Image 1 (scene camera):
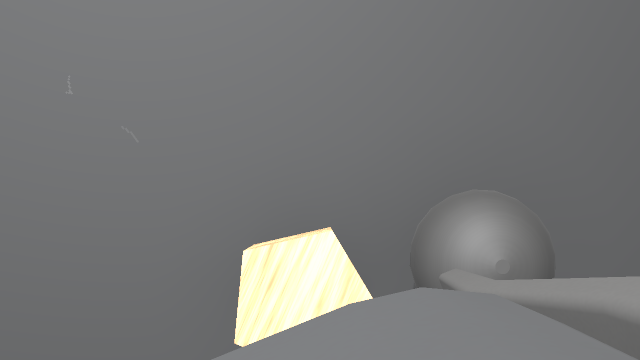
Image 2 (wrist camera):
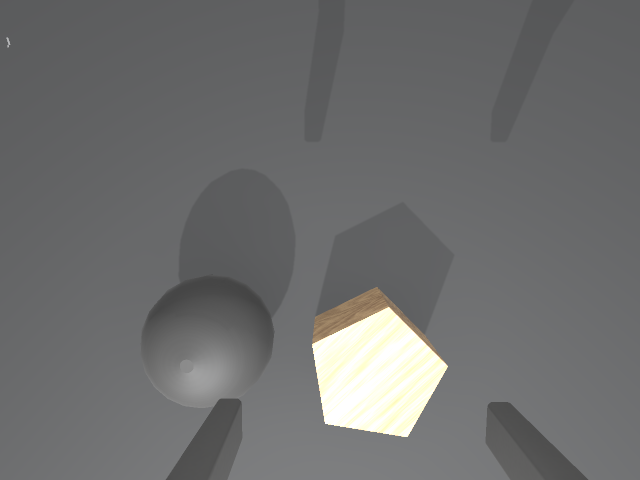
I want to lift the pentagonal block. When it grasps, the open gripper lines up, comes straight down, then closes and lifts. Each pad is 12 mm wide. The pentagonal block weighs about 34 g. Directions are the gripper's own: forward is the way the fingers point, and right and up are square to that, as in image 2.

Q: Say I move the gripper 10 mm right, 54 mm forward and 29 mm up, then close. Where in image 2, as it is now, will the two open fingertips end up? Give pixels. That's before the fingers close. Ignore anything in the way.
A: (296, 274) and (457, 275)

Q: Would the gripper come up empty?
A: Yes

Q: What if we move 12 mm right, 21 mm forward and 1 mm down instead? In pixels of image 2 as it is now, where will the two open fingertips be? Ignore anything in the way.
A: (293, 387) and (495, 390)

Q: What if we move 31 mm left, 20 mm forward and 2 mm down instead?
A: (158, 389) and (360, 391)

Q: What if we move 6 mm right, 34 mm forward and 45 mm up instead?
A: (279, 237) and (467, 238)
